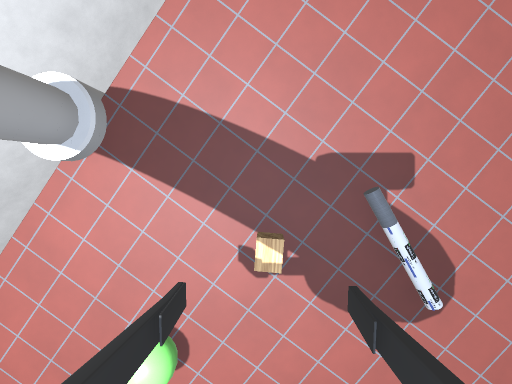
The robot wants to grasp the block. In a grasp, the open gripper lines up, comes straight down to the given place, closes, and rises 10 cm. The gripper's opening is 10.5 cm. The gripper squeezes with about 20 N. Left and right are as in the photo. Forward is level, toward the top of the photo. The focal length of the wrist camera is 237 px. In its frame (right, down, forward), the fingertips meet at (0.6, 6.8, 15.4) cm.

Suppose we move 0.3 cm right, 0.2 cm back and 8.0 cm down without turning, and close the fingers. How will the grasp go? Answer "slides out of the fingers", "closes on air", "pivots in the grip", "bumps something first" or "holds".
closes on air

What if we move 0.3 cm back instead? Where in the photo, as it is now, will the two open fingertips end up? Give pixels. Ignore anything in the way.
(186, 298) and (347, 302)

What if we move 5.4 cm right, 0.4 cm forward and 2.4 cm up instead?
(268, 312) and (466, 318)

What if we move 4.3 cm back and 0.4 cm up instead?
(185, 359) and (347, 365)

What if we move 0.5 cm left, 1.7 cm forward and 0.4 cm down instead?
(179, 266) and (338, 269)

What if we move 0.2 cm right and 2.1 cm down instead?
(198, 280) and (341, 283)

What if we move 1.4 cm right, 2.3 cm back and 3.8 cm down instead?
(219, 297) and (348, 300)

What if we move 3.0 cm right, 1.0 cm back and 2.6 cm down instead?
(236, 289) and (376, 293)

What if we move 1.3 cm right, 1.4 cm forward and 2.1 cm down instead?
(213, 261) and (356, 264)
